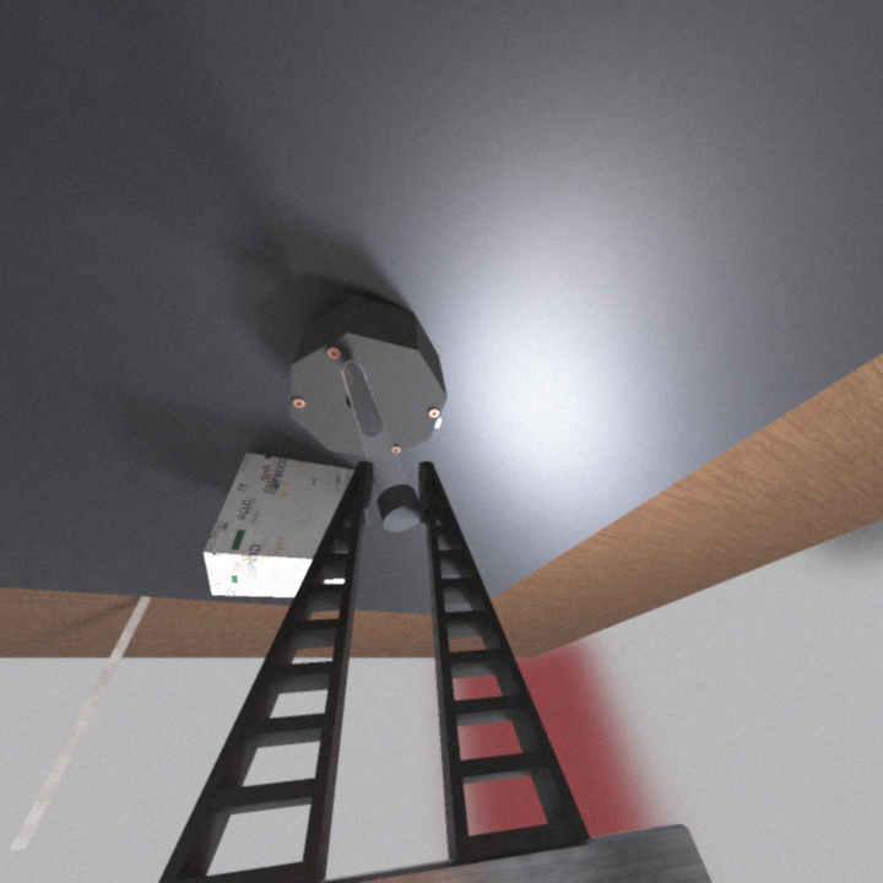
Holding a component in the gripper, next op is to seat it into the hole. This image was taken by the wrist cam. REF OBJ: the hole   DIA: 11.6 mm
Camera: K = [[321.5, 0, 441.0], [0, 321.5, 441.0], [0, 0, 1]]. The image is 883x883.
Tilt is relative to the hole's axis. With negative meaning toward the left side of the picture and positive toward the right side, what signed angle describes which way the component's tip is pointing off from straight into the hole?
-13°
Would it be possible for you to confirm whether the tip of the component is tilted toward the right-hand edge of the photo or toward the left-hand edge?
It is tilted toward the left-hand edge.
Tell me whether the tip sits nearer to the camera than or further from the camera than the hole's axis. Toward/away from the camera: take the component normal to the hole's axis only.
nearer
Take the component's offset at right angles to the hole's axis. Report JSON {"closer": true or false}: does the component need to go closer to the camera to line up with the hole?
{"closer": false}
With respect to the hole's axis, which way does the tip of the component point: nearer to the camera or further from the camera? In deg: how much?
further, 6°
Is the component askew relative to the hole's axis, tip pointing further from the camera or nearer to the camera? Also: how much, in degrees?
further, 6°
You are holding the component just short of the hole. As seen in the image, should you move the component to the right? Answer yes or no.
Yes
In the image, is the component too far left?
Yes
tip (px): (349, 362)
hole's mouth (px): (355, 401)
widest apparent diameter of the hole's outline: 21 px
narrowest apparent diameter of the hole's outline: 16 px
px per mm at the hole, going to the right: 1.8
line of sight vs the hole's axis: 38°
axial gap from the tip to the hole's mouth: 0.5 mm
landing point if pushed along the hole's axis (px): (349, 361)
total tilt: 15°
